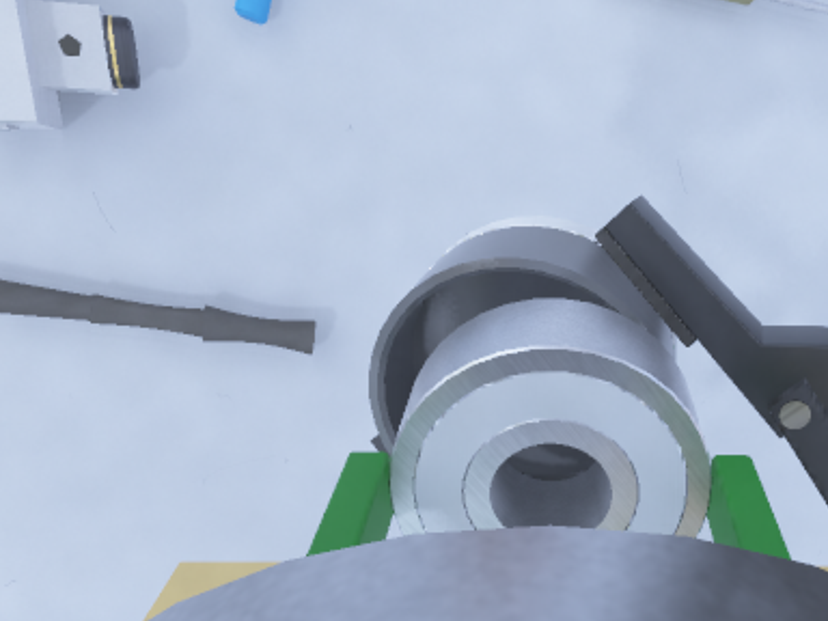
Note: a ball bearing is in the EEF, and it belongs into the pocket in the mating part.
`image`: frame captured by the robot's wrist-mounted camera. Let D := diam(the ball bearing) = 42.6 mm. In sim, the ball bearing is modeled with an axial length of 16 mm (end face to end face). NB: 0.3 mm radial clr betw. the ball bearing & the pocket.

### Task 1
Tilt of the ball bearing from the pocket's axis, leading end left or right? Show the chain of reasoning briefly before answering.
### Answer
Leading end at (551, 435)
10 mm back along its center line: (551, 472)
If it were straight, that would be at (540, 470)
The difference has a component of 10.3 px right
At about 7.24 px/mm, that's 10.3 / 7.24 = 1.4 mm
Its rear end leans asin(1.4 / 10) = 8° that way, so its leading end points left
Answer: Left

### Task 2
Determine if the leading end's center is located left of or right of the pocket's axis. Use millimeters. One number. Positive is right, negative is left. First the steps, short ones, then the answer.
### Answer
Leading end at (551, 435), pocket at (518, 410)
Gap along the axis ≈ 5.6 mm
Pushed straight in, it lands at (556, 418)
Its miss has a component of 39.0 px right
Scale that way ≈ 6.48 px/mm
Offset = 39.0 / 6.48 = 6.0 mm
Answer: 6.0

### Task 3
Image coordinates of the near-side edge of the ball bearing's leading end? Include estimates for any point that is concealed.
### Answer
(599, 305)
